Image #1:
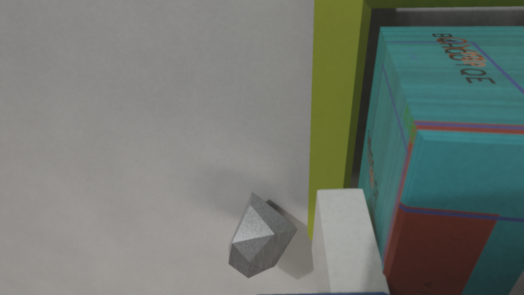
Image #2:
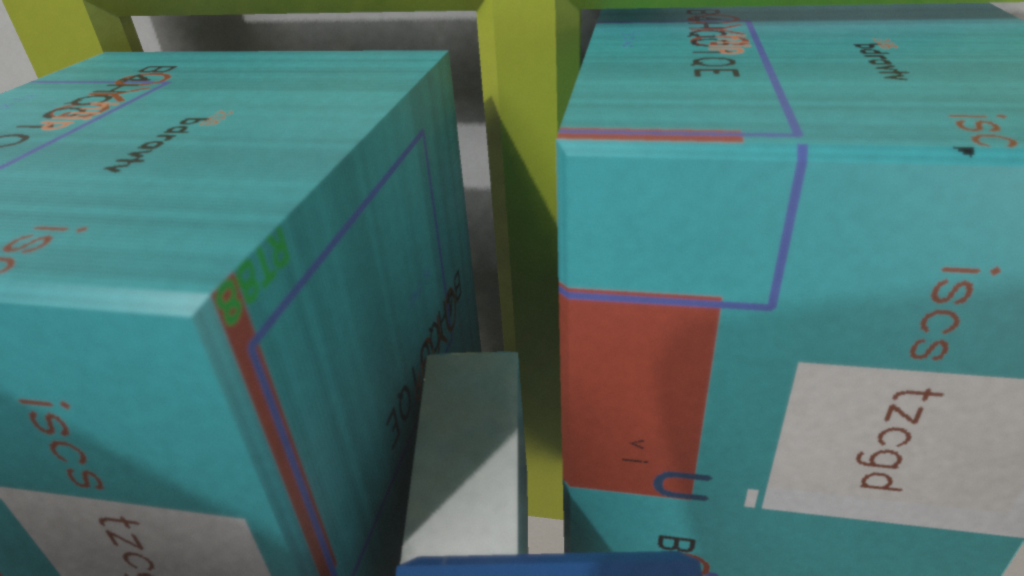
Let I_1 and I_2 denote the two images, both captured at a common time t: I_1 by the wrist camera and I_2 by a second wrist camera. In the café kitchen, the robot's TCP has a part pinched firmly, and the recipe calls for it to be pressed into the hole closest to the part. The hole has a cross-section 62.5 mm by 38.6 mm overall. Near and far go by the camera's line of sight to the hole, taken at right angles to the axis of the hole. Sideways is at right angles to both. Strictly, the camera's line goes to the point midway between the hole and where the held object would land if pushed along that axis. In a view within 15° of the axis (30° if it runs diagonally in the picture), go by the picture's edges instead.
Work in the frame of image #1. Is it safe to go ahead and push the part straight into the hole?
Yes. It's lined up and straight, so push it straight in.
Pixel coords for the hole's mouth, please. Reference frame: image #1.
[437, 145]
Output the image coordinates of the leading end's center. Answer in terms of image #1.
[439, 154]
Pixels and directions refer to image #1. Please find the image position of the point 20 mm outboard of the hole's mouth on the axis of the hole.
[462, 201]
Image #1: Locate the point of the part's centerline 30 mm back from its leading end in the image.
[483, 258]
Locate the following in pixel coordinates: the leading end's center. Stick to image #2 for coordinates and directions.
[336, 300]
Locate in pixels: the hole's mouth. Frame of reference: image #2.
[344, 283]
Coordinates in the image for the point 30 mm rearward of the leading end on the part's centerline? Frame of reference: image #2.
[195, 504]
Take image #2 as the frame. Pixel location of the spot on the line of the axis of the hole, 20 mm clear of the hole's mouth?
[266, 394]
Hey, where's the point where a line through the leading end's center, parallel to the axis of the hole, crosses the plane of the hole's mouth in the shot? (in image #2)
[345, 288]
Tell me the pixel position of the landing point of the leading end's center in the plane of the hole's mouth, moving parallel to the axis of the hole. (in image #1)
[437, 147]
